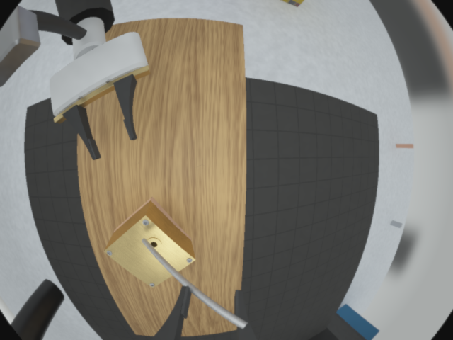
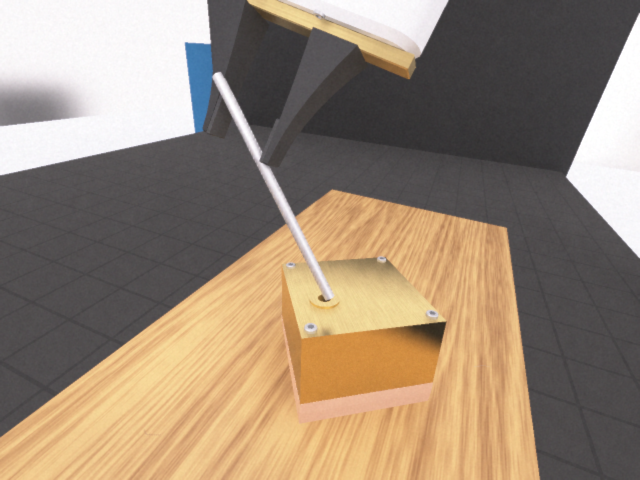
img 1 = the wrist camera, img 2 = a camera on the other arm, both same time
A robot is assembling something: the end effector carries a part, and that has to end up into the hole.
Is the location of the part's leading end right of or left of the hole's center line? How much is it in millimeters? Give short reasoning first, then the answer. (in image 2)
Tip at [329, 297], hole at [324, 298]
Gap along the axis ≈ 9.5 mm
Pushed straight in, it lands at [328, 313]
Its miss has a component of 5.1 px right
Scale that way ≈ 1.83 px/mm
Offset = 5.1 / 1.83 = 2.8 mm
Answer: Right, 2.8 mm
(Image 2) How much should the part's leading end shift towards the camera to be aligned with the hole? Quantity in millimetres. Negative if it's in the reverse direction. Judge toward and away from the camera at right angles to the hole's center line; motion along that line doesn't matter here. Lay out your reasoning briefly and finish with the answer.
Image 2: tip at [329, 297], hole at [324, 298]
Image 1: tip at [143, 240], hole at [153, 244]
Let g be the gap along the axis, d the offset away from image 2's camera, and s the offset to the right in image 2
s ≈ 2.8 mm
In image 2 it looks 0.4 mm out along the axis: 0.84 g + 0.54 d = 0.4
In image 1 it looks -10.6 mm across the axis (right is positive): 0.6 d - 0.8 s = -10.6
Solving: g = 9.4 mm, d = -13.9 mm
Answer: -13.9
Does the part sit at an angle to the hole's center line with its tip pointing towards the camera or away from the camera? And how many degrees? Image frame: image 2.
Towards, 14°
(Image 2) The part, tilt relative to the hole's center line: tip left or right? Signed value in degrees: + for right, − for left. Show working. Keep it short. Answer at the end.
Tip at [329, 297]
50 mm back along its center line: [285, 210]
If it were straight, that would be at [335, 203]
The difference has a component of 51.1 px left
At about 2.1 px/mm, that's 51.1 / 2.1 = 24.3 mm
Its back end leans asin(24.3 / 50) = 29° that way, so its tip points right
Answer: 29
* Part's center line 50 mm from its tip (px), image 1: [170, 269]
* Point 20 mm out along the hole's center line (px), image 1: [152, 256]
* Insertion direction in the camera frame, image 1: [-0.31, -0.18, 0.93]
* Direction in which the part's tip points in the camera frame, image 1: [-0.76, -0.15, 0.63]
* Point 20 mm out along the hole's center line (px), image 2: [326, 266]
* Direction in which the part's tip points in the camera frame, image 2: [0.44, 0.89, 0.12]
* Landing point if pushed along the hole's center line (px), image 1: [145, 235]
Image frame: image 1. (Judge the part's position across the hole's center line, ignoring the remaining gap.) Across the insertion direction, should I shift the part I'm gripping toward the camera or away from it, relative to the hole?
I should shift it away from the camera.
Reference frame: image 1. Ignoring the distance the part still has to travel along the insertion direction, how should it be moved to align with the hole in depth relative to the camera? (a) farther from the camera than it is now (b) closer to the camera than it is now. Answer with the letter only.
a
